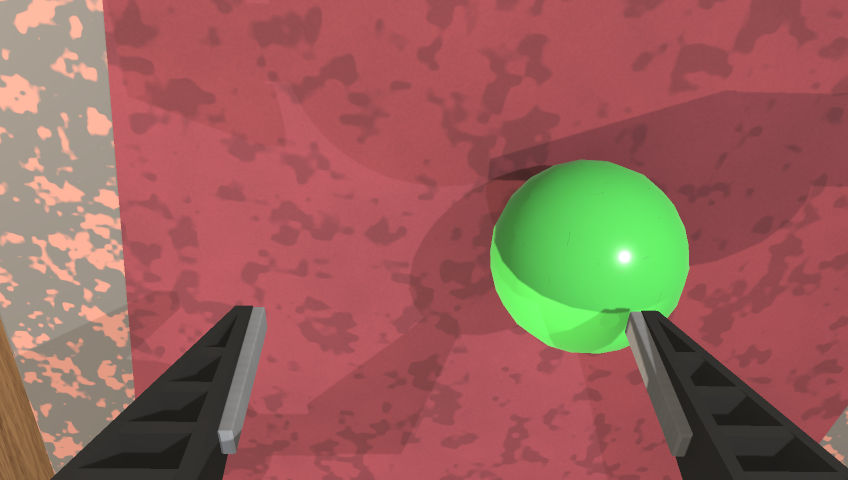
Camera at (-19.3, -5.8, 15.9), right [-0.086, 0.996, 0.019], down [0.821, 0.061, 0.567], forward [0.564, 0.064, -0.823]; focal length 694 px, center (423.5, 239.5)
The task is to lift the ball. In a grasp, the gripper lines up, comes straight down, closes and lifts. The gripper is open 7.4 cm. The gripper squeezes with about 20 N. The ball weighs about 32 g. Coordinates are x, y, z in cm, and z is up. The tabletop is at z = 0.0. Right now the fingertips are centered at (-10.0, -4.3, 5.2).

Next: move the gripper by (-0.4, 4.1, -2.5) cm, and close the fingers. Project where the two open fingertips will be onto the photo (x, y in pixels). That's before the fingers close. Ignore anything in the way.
(461, 242) and (772, 247)

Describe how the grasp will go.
It's held firmly, and lifts cleanly.

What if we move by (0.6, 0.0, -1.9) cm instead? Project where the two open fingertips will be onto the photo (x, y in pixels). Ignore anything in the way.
(281, 281) and (599, 285)

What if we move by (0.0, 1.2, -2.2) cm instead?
(335, 256) and (652, 261)

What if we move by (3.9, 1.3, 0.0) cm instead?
(328, 445) and (638, 447)

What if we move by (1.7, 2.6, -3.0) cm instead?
(392, 295) and (680, 299)

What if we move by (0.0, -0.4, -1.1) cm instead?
(255, 282) and (595, 287)
